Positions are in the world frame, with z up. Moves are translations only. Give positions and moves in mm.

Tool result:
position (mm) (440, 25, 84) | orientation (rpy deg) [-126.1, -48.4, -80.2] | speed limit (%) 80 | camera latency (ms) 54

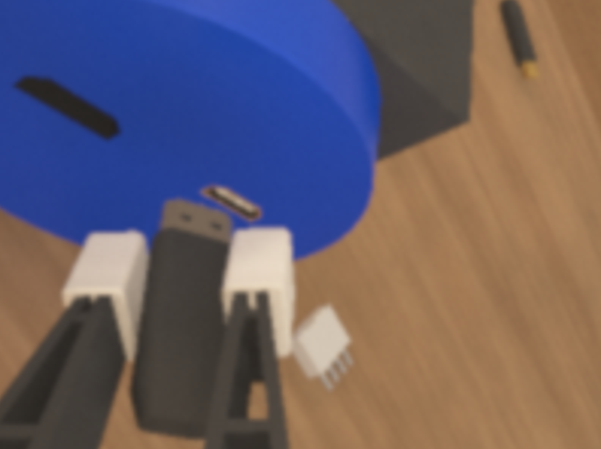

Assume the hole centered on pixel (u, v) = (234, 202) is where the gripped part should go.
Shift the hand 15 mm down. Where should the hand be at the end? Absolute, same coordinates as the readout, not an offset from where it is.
(440, 25, 69)
